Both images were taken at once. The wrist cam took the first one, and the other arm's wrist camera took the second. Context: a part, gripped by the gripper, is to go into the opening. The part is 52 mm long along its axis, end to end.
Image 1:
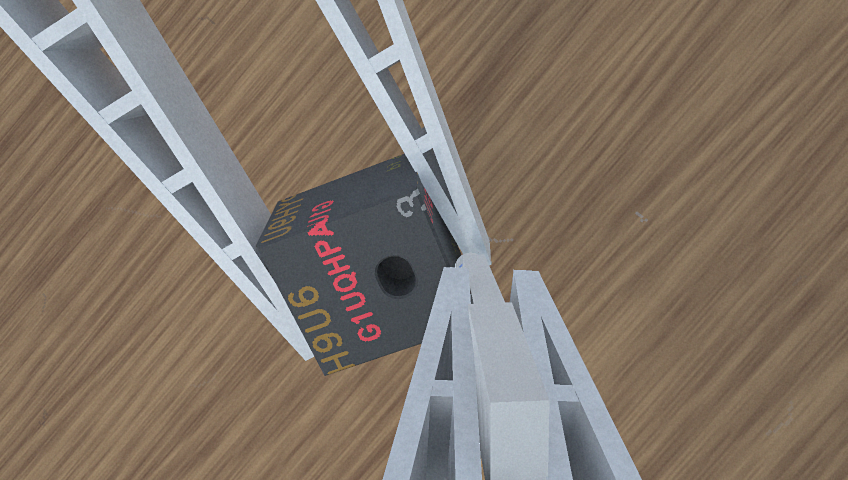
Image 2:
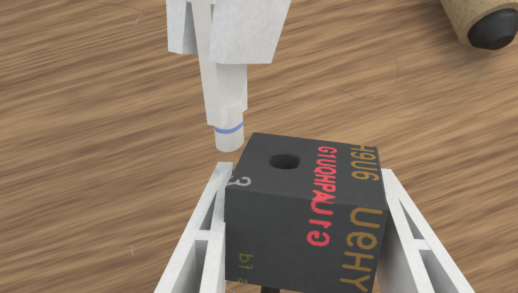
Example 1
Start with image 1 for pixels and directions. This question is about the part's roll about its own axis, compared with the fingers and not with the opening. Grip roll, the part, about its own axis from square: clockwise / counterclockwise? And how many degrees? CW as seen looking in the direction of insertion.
4 degrees counterclockwise
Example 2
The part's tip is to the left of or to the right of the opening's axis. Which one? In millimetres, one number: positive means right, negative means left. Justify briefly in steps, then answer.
Leading end at (470,271), opening at (396,277)
Gap along the axis ≈ 0.6 mm
Pushed straight in, it lands at (469,269)
Its miss has a component of 73.5 px right
Scale that way ≈ 6.43 px/mm
Offset = 73.5 / 6.43 = 11.4 mm
So: 11.4
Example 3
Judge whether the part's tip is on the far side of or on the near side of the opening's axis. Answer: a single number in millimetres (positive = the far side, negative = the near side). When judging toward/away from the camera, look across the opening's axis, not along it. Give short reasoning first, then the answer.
Image 1: leading end at (470,271), opening at (396,277)
Image 2: leading end at (230,144), opening at (284,160)
Let g be the gap along the axis, d the offset away from image 1's camera, and s the offset to the right in image 1
s ≈ 11.4 mm
In image 1 it looks -1.8 mm out along the axis: 0.45 g + 0.89 d - 0.1 s = -1.8
In image 2 it looks 2.1 mm out along the axis: 0.91 g + 0.38 d + 0.17 s = 2.1
Solving: g = 0.6 mm, d = -1.1 mm
So: -1.1
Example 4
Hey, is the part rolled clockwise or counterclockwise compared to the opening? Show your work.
Across its leading end, its midline runs from (455,271) to (485,270)
Matched to the opening, that would run from (456,276) to (484,265)
So it's rolled about 20° clockwise
So: Clockwise
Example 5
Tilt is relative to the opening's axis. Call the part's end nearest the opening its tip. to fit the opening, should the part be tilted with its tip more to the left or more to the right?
right
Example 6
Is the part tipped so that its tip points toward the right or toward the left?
Its tip points toward the left.
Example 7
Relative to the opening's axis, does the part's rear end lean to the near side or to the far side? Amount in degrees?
8 degrees to the near side
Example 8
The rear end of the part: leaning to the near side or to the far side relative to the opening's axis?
Near side
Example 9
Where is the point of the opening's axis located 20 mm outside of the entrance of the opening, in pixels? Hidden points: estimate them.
(391,345)
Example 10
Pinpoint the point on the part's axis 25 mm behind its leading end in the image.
(487,335)
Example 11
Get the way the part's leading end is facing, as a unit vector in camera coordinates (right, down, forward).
[-0.02, -0.27, 0.96]
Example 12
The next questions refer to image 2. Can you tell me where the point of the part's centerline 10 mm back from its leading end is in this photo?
(226,97)
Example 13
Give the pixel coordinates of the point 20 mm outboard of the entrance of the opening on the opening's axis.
(294,55)
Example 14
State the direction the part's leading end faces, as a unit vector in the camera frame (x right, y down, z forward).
[0.03, 0.87, 0.49]
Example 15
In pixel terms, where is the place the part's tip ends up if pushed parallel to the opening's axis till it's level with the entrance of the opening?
(230,147)
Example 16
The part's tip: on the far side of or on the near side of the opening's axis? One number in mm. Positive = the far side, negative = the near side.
4.5
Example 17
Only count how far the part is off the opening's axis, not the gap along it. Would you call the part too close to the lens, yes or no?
No
